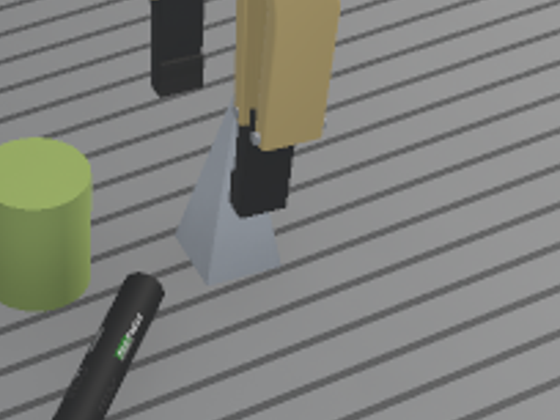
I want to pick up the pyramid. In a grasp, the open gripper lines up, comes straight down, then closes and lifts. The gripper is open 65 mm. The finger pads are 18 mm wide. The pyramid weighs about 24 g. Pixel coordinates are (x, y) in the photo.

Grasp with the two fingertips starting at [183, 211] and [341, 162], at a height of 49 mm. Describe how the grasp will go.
The fingers miss it, and close on air.
